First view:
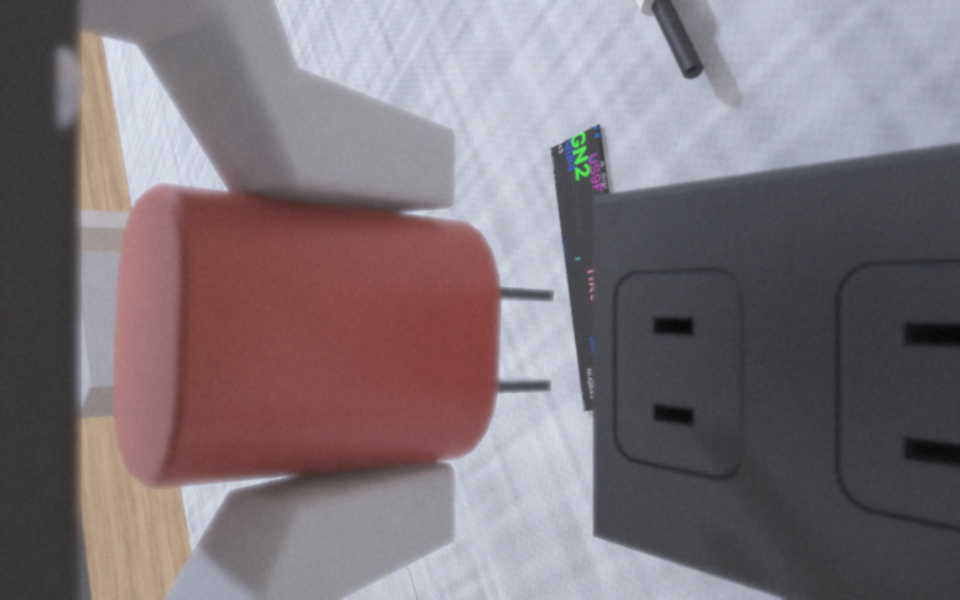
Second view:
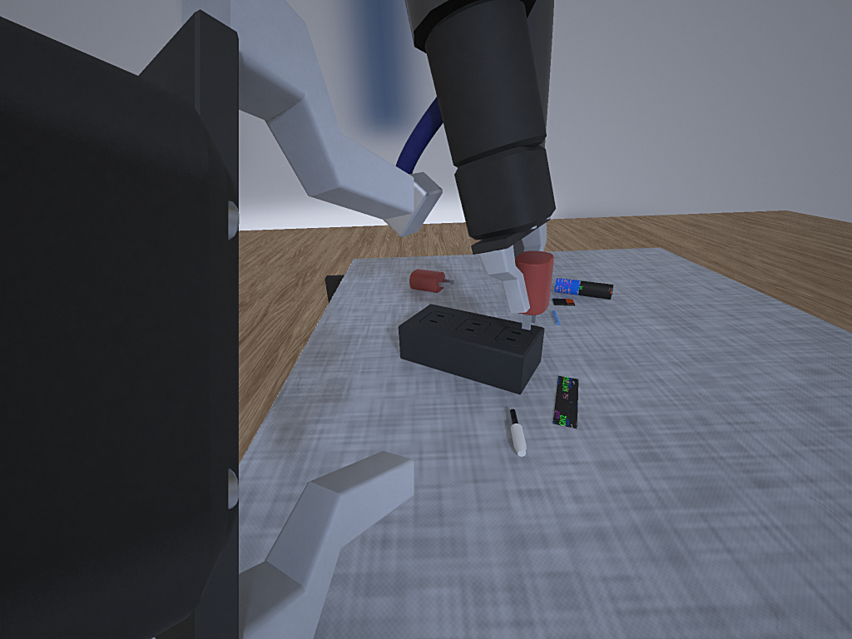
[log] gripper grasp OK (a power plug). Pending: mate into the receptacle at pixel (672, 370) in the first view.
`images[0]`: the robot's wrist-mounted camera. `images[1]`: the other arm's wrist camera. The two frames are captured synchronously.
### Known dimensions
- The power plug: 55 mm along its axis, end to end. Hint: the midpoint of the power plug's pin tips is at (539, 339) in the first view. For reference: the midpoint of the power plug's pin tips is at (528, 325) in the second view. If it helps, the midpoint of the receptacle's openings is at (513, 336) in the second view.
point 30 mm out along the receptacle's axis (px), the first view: (511, 383)
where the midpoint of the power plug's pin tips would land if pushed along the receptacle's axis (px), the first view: (607, 337)
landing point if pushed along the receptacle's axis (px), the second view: (527, 341)
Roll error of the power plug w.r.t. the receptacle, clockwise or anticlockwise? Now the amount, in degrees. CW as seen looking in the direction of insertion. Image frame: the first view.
0.0 degrees
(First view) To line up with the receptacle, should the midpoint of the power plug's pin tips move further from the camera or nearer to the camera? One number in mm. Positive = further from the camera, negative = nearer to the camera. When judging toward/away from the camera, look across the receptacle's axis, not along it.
-12.2
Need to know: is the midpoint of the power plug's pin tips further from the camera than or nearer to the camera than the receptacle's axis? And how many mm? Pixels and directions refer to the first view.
12.2 mm further
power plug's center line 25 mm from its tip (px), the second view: (531, 295)
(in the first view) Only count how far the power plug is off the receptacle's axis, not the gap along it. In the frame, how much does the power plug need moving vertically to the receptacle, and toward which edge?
5.5 mm, toward the bottom edge
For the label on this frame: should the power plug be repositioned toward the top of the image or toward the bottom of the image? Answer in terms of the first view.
Bottom
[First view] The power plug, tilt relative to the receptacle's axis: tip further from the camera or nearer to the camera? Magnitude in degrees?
0.4 degrees further
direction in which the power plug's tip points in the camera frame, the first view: [0.79, 0.04, 0.61]
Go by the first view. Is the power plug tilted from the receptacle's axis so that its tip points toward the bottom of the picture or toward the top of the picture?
down
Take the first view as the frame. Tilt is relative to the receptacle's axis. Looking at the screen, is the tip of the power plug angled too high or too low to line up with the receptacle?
Too low
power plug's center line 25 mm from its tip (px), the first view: (390, 337)
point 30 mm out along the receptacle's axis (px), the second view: (516, 302)
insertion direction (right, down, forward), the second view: [0.03, 0.90, 0.43]
